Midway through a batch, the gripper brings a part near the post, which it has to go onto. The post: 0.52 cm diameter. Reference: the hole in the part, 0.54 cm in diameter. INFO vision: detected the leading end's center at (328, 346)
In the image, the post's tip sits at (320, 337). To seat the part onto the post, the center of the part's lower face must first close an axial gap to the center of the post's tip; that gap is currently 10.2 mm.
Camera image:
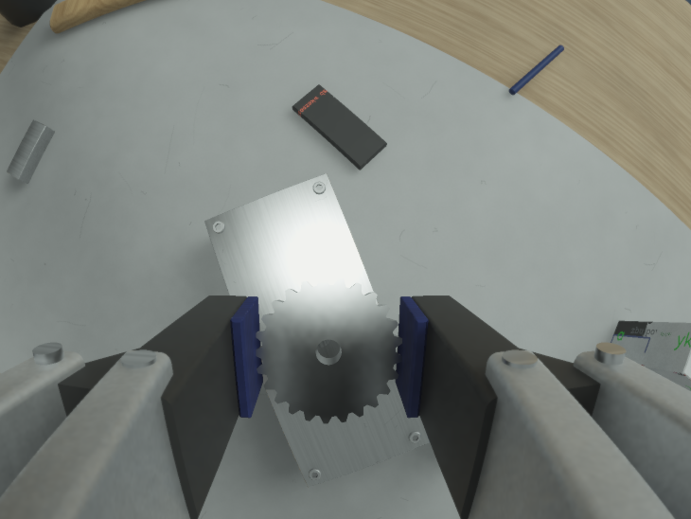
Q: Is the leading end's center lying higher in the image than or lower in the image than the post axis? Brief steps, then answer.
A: Leading end at (328, 346), post at (320, 337)
Gap along the axis ≈ 10.2 mm
Pushed straight on, it lands at (328, 342)
Its miss has a component of 4.9 px toward the bottom of the picture
Scale that way ≈ 3.85 px/mm
Offset = 4.9 / 3.85 = 1.3 mm
So: Lower
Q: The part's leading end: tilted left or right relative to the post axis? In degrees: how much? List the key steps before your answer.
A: Leading end at (328, 346)
10 mm back along its center line: (328, 352)
If it were straight, that would be at (328, 352)
The difference has a component of 0.0 px right
At about 4.85 px/mm, that's 0.0 / 4.85 = 0.0 mm
Its rear end leans asin(0.0 / 10) = 0° that way
So: 0 degrees
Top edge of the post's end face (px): (320, 327)
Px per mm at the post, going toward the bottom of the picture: 3.8
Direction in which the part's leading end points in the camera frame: [0.00, 0.06, 1.00]
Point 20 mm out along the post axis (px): (318, 345)
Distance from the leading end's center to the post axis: 2.5 mm
